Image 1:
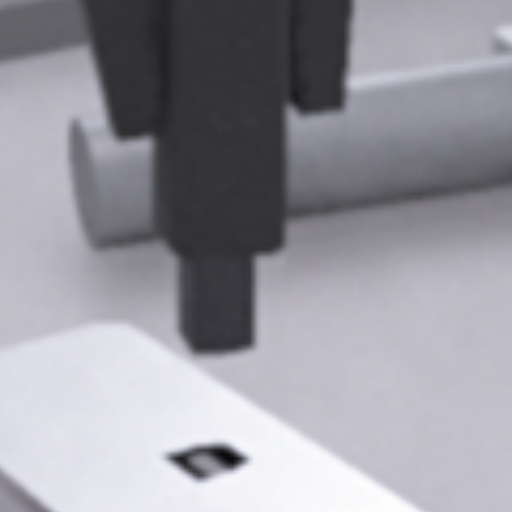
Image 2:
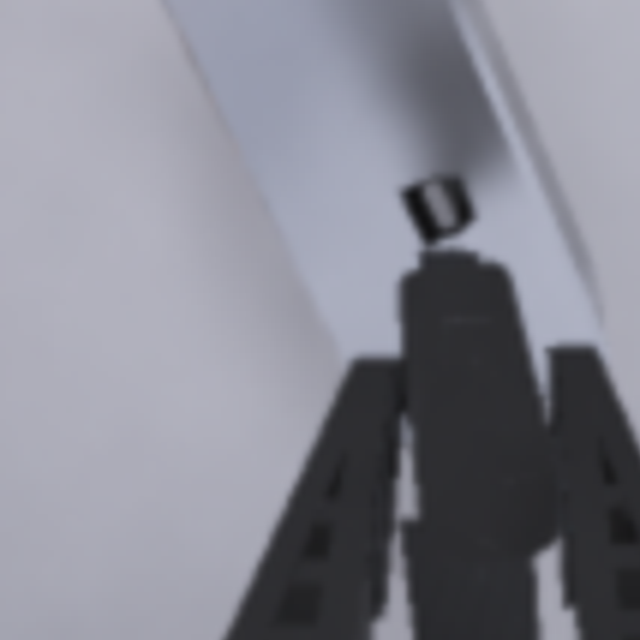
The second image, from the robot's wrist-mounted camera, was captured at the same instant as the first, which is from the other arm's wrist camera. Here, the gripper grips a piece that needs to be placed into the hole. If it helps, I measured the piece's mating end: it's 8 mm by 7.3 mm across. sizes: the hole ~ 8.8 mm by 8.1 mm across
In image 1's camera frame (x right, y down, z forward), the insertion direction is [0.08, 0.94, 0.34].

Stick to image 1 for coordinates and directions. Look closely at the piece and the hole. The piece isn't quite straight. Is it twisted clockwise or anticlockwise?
clockwise

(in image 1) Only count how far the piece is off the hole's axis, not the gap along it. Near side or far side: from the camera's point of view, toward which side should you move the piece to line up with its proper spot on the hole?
Far side

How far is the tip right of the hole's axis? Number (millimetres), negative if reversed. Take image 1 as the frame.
1.7

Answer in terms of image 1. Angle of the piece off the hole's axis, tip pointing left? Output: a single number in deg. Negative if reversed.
4

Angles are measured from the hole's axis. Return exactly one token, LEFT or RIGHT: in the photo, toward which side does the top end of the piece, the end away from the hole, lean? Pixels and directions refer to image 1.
RIGHT
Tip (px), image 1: (217, 343)
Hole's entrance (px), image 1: (209, 459)
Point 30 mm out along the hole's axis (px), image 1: (192, 210)
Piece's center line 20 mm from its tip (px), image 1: (218, 168)
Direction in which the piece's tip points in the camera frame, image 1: [0.00, 0.96, 0.28]
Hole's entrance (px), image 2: (439, 208)
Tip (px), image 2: (450, 277)
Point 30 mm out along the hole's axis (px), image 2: (435, 324)
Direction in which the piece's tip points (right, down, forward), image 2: [-0.06, -0.26, 0.96]
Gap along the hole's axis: 14.9 mm
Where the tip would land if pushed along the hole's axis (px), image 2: (451, 223)
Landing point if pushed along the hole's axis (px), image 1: (224, 466)

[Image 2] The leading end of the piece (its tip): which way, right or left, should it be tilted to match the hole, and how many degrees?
Right, 4°

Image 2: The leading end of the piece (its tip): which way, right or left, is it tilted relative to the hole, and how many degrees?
Left, 4°
